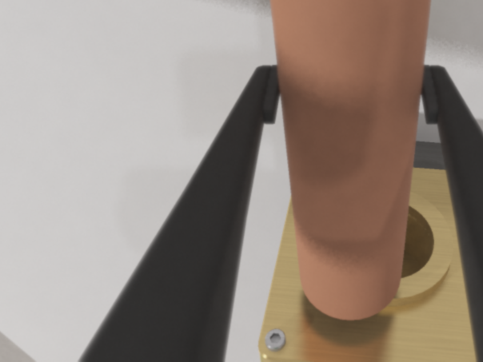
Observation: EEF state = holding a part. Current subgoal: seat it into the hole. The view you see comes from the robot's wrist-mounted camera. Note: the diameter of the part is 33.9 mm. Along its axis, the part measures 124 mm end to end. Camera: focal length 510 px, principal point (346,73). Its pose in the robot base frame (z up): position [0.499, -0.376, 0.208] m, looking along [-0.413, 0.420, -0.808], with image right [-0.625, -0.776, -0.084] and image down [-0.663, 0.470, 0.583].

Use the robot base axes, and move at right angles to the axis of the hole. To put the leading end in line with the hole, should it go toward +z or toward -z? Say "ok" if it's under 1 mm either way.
-z
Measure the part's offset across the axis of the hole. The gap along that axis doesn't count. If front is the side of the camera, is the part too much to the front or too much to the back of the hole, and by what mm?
Too much to the front, 18 mm.
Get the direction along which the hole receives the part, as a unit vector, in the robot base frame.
[-0.76, 0.65, 0.00]
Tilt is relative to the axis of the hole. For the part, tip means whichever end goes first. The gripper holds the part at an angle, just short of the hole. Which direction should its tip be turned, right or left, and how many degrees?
Left, 2 degrees
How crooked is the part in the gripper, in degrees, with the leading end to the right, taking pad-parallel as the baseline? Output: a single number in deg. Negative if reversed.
0
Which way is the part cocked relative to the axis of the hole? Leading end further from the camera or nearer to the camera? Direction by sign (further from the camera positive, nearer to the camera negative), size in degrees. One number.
+1
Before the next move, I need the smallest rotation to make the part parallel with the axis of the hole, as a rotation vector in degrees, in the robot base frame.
[1, 1, -2]
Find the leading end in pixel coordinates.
(350,270)
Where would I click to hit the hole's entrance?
(386,236)
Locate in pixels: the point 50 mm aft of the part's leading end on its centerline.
(350,168)
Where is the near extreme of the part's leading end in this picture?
(344,319)
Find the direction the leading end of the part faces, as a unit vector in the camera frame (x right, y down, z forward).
[0.00, 0.80, 0.60]
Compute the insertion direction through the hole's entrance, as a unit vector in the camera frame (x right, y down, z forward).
[-0.03, 0.81, 0.59]
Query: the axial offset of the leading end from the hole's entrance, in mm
4 mm
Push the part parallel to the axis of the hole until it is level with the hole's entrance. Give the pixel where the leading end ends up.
(350,277)
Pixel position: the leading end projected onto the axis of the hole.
(387,229)
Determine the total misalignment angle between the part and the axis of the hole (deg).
2°
